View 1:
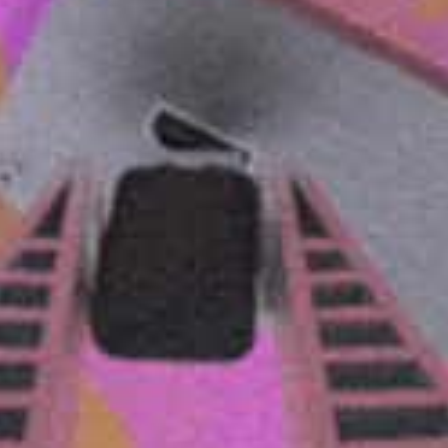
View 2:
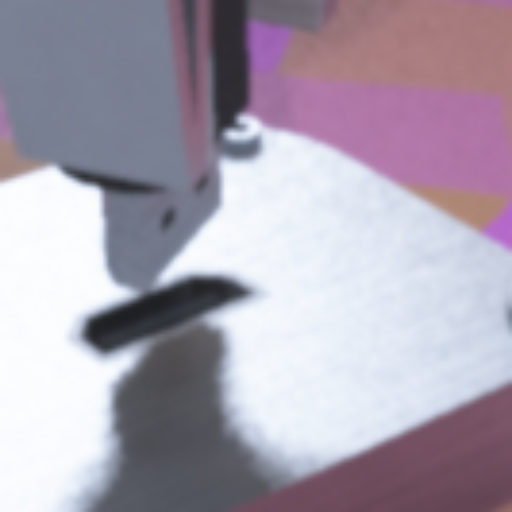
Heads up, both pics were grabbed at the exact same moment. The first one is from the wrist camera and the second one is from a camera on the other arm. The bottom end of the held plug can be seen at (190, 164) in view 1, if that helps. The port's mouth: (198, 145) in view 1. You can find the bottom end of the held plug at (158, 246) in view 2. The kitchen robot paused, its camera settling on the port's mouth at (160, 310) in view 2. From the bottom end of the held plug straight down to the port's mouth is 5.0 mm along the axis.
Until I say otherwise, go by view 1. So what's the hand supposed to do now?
Tilt the held plug's tail end 3° toward the camera, pivoting on its tip. Twist it 27° clockwise, as seen from its tail end. Move the held plug 1 mm right and 1 mm toward the camera. Then slide it straight in.
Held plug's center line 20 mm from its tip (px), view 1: (181, 243)
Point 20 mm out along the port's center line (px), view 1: (190, 213)
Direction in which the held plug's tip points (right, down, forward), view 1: [0.06, -0.40, 0.92]
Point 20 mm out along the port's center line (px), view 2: (163, 70)
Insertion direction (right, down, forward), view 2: [-0.05, 0.84, 0.53]
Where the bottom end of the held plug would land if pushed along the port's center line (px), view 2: (158, 303)
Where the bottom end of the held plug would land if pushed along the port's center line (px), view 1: (191, 149)
